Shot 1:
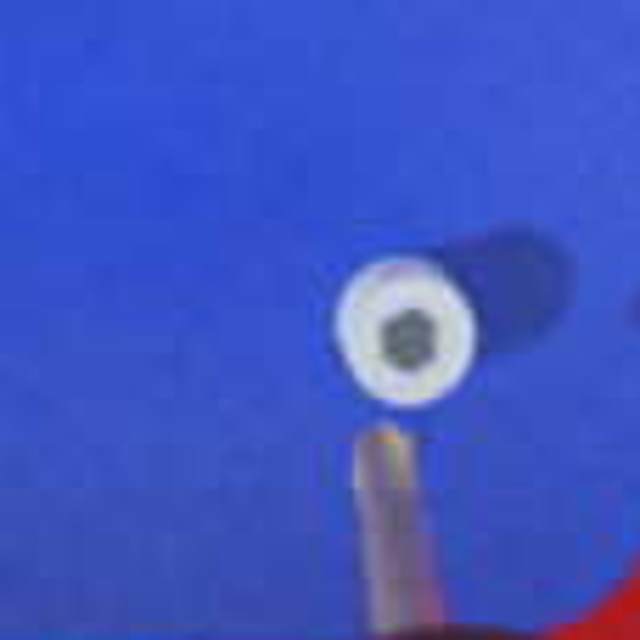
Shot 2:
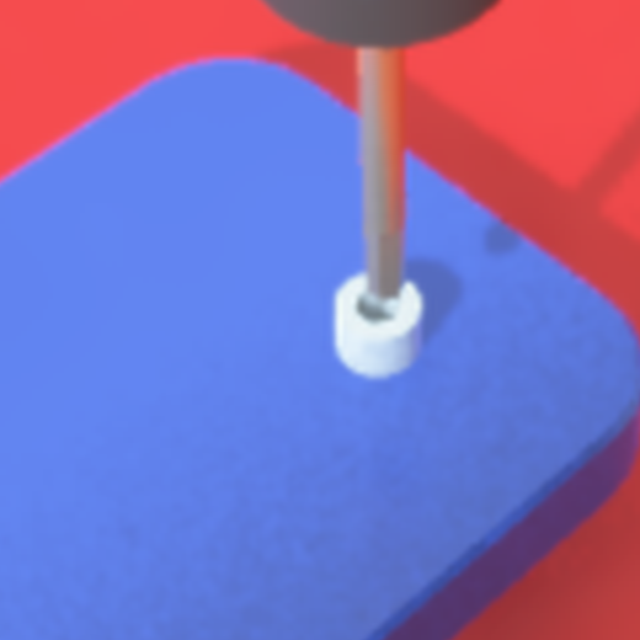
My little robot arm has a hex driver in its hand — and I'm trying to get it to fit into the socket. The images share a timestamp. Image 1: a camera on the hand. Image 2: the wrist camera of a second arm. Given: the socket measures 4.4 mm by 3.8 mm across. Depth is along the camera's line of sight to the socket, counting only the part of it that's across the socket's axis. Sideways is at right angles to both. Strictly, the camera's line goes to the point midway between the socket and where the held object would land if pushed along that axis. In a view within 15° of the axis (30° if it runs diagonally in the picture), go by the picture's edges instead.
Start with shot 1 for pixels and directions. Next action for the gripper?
Swing the hex driver's rear end 5 degrees to the right and 2 degrees toward the viewer, pivoting on its tip. Move the hex driver 4.2 mm to the right and 2.3 mm toward the viewer. Then guide it straight in.
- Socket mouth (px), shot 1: [410, 341]
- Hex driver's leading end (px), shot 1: [381, 449]
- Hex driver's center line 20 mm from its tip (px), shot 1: [405, 600]
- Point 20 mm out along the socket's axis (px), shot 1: [464, 443]
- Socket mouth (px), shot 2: [377, 305]
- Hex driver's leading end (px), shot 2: [385, 286]
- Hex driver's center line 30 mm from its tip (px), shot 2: [382, 57]
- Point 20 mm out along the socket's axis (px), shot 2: [372, 149]
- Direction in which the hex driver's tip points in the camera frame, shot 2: [-0.05, 0.54, 0.84]
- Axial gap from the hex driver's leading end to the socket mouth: 8.3 mm
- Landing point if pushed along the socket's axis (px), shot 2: [387, 347]
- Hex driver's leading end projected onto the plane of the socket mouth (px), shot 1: [364, 407]
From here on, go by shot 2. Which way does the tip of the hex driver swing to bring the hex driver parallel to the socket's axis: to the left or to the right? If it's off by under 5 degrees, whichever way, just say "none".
none
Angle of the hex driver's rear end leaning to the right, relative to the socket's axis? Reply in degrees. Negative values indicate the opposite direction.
0
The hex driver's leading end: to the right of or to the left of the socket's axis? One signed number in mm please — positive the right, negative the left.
0.8
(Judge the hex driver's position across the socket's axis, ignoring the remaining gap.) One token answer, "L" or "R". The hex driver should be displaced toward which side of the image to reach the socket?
L
